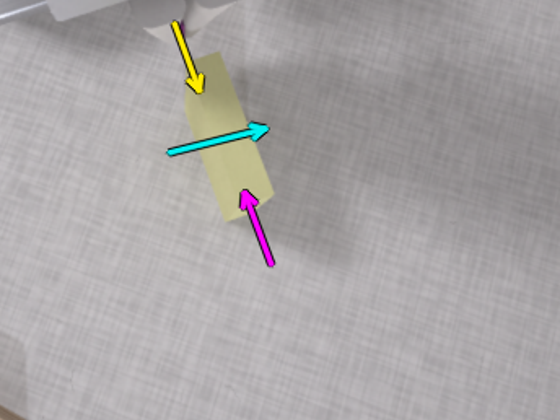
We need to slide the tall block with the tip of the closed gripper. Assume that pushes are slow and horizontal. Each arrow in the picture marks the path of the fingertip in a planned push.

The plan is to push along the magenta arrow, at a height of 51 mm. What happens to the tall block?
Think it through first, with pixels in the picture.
The push goes from (271, 263) to (244, 192).
In the picture, it goes mostly up.
The center of mass is at (222, 146). Projected to the push's height, it's at (224, 140).
The push's line passes through the center of mass.
Pushing up, through the center of mass, slides it with almost no turn.
Answer: It slides along with almost no turn.
